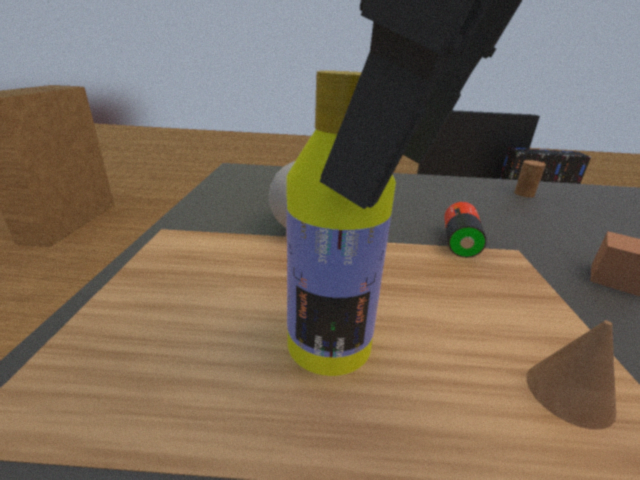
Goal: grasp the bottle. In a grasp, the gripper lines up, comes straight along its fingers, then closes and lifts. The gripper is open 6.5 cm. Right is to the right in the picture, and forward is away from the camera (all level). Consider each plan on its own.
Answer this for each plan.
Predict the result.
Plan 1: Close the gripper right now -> It slips out of the fingers as they lift.
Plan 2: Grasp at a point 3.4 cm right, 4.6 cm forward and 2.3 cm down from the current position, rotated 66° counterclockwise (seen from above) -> The fingers miss it, and close on air.
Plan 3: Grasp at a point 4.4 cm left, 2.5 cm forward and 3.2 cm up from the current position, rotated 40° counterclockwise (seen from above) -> A finger hits the bottle on the way in.
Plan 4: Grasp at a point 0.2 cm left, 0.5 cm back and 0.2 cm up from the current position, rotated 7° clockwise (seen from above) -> It slips out of the fingers as they lift.
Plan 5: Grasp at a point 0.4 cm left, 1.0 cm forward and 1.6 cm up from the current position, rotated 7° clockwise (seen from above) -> It's held firmly, and lifts cleanly.
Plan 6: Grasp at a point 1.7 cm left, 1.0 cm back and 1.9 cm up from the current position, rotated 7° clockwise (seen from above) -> It's held firmly, and lifts cleanly.
